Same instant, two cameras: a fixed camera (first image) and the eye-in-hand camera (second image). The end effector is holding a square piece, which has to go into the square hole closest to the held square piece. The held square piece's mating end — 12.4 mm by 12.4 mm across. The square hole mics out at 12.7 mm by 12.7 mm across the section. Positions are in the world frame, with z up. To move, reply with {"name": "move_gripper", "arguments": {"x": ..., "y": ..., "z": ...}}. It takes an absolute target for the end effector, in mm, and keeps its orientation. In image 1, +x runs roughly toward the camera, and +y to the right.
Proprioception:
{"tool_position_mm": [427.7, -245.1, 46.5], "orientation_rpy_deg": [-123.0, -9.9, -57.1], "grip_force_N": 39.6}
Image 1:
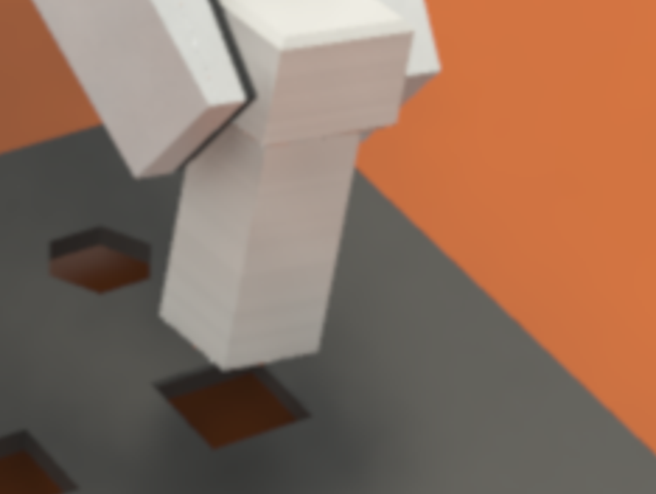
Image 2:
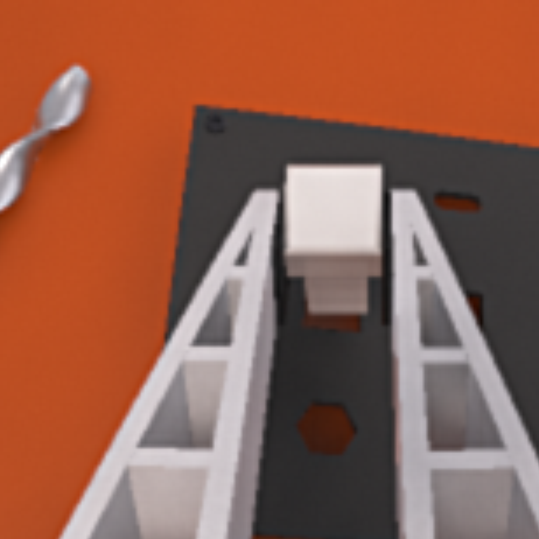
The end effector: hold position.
{"name": "move_gripper", "arguments": {"x": 427.7, "y": -245.1, "z": 46.5}}
